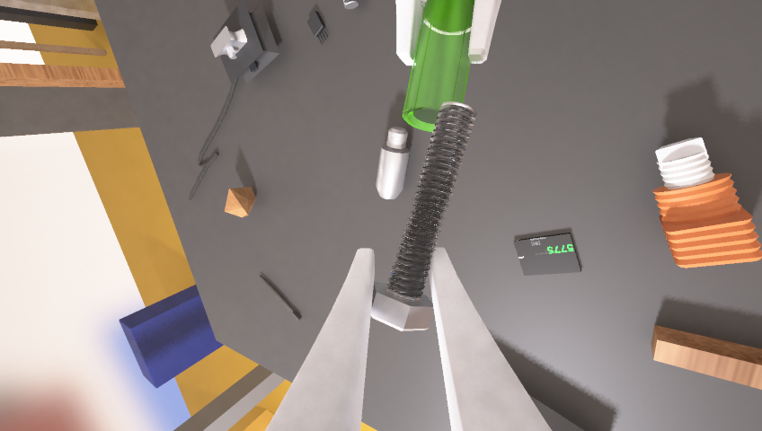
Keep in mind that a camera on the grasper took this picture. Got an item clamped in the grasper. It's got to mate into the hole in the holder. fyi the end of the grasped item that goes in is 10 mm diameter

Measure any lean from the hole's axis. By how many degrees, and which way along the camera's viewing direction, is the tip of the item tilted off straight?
7° toward the camera
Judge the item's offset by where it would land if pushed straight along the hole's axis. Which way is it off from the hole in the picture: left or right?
Right
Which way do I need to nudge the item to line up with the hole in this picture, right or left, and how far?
Left, 7.1 mm
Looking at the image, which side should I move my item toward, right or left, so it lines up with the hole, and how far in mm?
Left, 7.1 mm
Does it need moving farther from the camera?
Yes.
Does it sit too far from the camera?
No.
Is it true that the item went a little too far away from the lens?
No
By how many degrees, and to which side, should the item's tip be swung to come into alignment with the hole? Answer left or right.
6 degrees, left
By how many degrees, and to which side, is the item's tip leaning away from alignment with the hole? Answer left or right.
6 degrees, right
